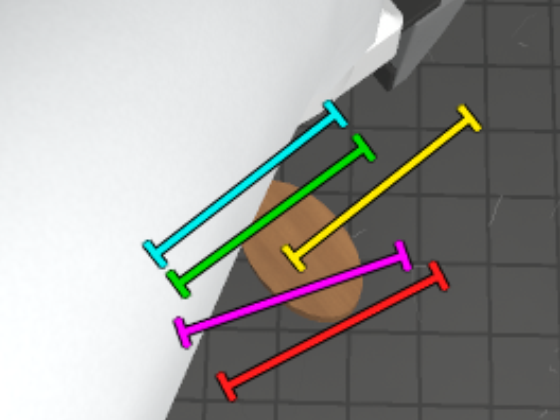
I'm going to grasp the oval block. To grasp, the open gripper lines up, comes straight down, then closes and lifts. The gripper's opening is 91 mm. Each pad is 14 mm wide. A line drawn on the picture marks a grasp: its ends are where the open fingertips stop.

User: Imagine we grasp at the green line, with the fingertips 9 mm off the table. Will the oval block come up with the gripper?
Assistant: Yes
